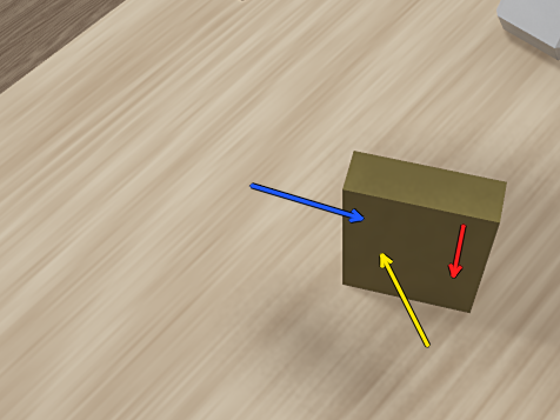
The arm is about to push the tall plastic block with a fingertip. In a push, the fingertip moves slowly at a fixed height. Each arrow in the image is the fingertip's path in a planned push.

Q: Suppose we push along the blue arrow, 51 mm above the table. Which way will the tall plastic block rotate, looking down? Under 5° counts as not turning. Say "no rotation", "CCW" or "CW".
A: no rotation
